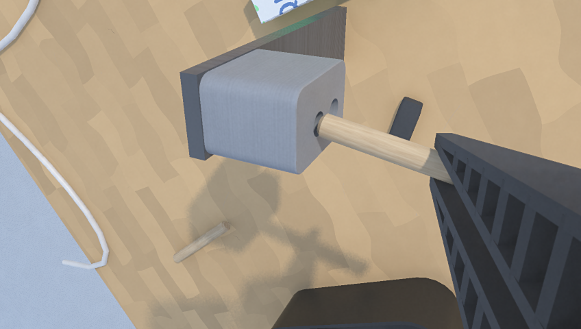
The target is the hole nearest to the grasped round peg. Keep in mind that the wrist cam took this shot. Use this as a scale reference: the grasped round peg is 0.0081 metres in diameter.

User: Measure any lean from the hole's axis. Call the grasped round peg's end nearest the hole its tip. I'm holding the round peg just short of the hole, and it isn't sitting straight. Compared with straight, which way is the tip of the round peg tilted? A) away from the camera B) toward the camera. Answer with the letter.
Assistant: B
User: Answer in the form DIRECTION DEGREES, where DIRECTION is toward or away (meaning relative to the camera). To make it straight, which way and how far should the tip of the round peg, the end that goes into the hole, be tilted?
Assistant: away 4
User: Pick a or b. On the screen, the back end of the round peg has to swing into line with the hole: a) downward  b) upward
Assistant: b
